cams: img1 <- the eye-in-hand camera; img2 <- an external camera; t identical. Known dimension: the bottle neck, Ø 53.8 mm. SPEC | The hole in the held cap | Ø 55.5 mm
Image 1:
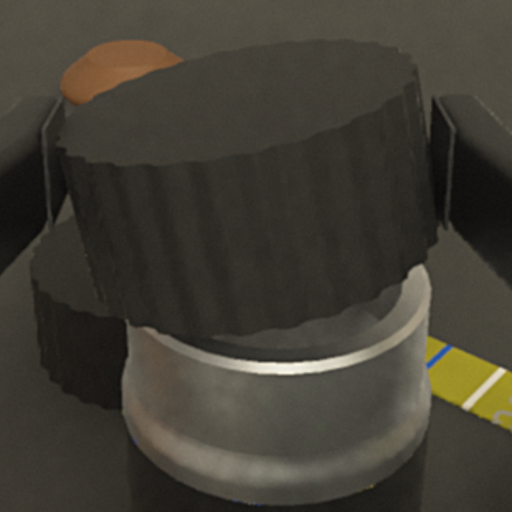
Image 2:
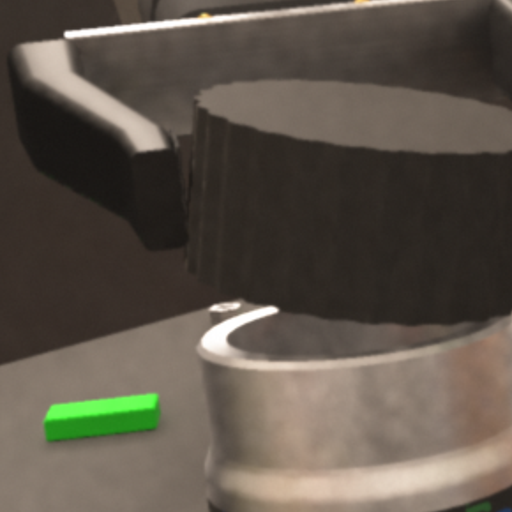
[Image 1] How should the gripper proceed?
Swing the held cap's back end 11 degrees right and 5 degrees towards the camera, pivoting on its leading end. Shift the held cap 2 mm right and 3 mm away from the camera. Then push it straight on.
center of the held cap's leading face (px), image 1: (264, 244)
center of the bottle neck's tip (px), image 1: (276, 273)
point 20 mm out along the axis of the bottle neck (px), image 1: (277, 172)
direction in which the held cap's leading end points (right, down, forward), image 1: [0.20, 0.93, 0.32]
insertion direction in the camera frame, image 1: [0.01, 0.91, 0.42]
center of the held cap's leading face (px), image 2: (361, 274)
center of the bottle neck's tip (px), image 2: (355, 323)
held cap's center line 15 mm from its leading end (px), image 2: (369, 188)
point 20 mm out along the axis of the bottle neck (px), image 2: (342, 205)
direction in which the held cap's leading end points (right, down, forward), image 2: [-0.11, 0.94, 0.32]
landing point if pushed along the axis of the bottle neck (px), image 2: (366, 318)
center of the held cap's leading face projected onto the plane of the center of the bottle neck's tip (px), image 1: (264, 282)
